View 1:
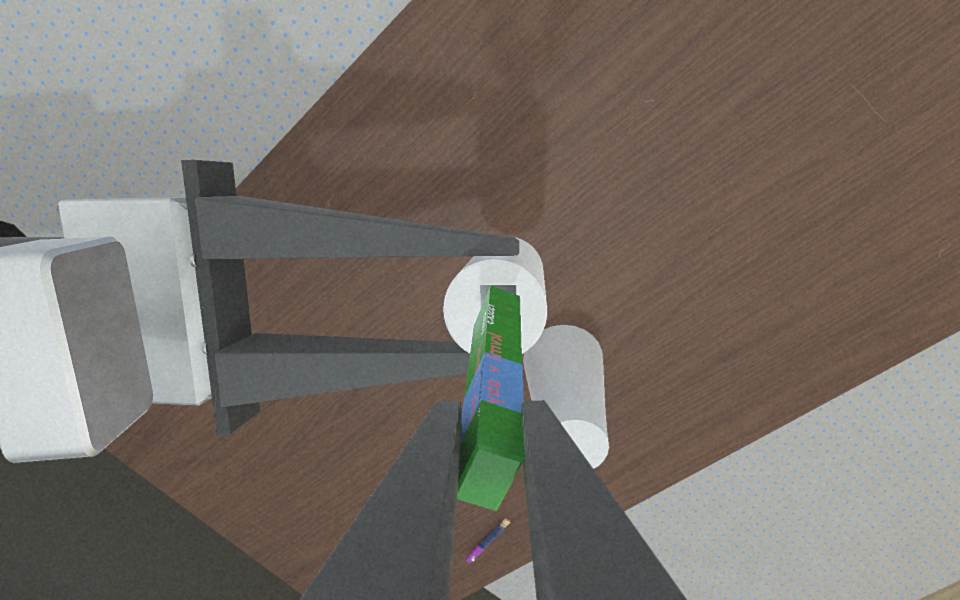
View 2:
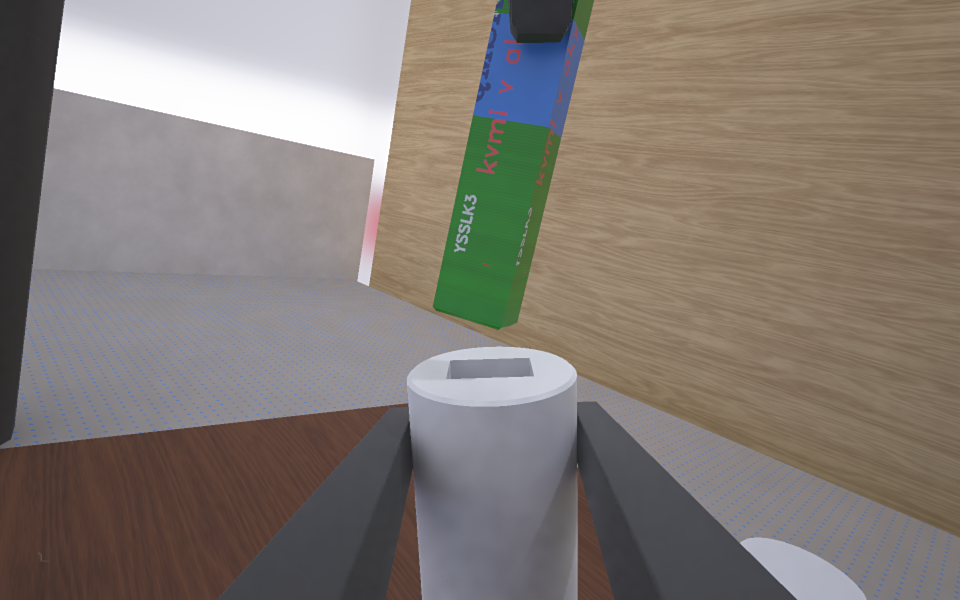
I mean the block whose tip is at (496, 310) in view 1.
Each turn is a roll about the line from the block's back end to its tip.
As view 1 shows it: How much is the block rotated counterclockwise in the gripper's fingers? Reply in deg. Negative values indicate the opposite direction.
-21.4
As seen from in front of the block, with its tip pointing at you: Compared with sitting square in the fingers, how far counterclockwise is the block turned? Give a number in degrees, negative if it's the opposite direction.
21.4
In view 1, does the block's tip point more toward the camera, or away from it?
away
